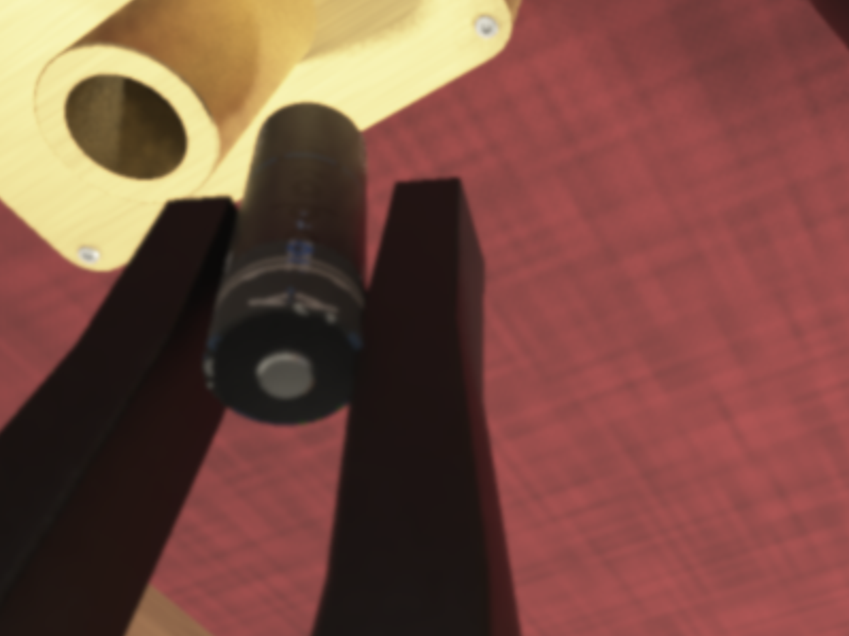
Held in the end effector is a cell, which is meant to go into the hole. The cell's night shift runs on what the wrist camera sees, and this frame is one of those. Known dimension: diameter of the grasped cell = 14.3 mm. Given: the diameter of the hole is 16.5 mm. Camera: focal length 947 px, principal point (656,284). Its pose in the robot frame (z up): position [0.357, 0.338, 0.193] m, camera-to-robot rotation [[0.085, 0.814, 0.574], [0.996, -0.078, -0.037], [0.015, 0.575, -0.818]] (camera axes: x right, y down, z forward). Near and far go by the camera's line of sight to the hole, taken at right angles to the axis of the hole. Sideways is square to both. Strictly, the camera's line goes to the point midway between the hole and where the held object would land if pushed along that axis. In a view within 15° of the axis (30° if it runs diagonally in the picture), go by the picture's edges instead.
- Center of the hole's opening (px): (126,128)
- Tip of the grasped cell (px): (311,149)
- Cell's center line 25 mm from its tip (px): (301,239)
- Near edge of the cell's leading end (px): (342,110)
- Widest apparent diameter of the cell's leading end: 112 px
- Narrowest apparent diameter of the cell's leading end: 95 px
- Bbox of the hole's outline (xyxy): [63, 73, 187, 180]
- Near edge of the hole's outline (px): (155,89)
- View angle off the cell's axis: 24°
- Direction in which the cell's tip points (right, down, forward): [-0.25, -0.53, 0.81]
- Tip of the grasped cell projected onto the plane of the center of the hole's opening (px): (321,134)
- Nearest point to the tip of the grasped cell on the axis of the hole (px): (111,144)
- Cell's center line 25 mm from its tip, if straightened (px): (250,249)
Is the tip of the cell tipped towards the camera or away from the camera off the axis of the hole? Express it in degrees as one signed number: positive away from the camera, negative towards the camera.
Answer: 11
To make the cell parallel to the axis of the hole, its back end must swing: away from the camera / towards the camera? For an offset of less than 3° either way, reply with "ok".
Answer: Away
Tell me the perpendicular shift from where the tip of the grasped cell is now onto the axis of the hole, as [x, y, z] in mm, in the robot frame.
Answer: [-3.3, -26.6, 0.0]
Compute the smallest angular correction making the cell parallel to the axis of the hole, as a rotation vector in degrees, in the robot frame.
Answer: [14, 1, 0]
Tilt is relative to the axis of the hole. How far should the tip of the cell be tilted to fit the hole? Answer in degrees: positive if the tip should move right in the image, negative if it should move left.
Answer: +8°
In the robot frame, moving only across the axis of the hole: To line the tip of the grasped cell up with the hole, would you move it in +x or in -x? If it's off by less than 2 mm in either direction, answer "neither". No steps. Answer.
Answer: -x
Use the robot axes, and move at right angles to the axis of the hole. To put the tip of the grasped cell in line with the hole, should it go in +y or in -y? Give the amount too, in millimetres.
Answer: 26.6 mm -y
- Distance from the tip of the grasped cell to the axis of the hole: 26.8 mm
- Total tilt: 14°
